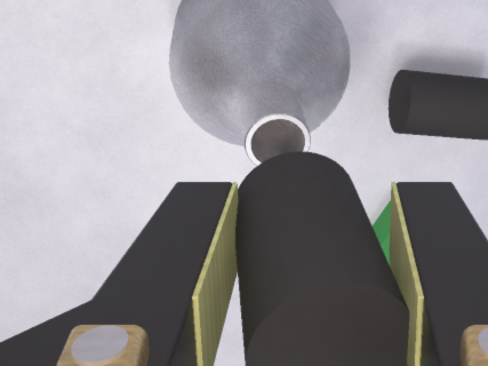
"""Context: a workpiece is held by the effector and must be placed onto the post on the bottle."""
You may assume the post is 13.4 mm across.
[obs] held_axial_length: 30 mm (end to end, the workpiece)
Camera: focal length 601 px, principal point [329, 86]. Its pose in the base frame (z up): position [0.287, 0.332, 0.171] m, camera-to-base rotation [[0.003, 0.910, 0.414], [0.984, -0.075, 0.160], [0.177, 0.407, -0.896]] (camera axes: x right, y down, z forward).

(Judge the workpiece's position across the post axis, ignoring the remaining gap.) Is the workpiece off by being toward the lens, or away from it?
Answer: Toward the lens, 3 mm.
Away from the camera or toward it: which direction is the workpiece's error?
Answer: Toward the camera.
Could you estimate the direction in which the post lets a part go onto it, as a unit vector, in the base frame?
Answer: [0.00, 0.00, -1.00]
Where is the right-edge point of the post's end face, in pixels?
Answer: [310, 136]
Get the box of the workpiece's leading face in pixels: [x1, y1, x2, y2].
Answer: [232, 150, 355, 256]
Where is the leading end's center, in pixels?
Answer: [295, 205]
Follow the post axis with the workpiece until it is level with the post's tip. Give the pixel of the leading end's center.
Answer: [278, 129]
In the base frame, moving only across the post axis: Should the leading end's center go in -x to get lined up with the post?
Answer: No
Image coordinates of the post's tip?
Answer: [278, 143]
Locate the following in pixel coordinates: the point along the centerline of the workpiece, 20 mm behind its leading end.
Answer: [317, 291]
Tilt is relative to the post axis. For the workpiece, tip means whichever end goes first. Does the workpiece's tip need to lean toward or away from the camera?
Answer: It needs to lean toward the camera.
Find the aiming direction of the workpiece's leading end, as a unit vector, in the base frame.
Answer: [0.04, -0.02, -1.00]
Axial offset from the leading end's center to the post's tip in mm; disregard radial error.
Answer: 26 mm
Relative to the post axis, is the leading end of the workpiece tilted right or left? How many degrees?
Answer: 1° left
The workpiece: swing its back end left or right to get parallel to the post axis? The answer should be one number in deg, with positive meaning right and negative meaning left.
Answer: -1
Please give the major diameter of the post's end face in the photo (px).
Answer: 67
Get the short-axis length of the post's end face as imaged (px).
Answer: 58
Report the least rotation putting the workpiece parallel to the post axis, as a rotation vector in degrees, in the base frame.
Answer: [1, 2, 0]
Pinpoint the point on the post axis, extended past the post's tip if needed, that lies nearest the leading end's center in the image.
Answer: [294, 222]
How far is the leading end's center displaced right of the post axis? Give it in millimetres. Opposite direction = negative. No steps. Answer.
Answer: 1
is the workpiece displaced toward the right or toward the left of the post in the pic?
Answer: toward the right
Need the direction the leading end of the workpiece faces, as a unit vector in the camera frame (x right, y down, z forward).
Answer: [-0.19, -0.37, 0.91]
